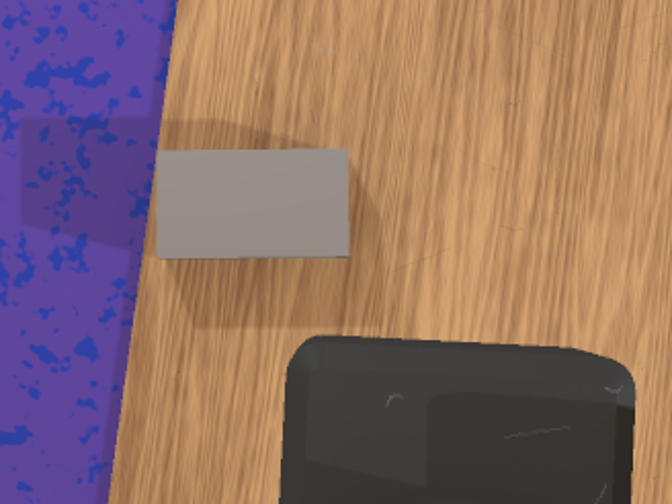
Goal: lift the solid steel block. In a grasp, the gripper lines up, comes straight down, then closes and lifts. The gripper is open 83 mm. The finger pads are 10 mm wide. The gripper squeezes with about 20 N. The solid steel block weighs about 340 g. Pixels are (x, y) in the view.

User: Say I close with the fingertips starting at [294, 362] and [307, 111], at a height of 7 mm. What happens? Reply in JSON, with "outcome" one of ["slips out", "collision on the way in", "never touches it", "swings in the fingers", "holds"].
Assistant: {"outcome": "holds"}
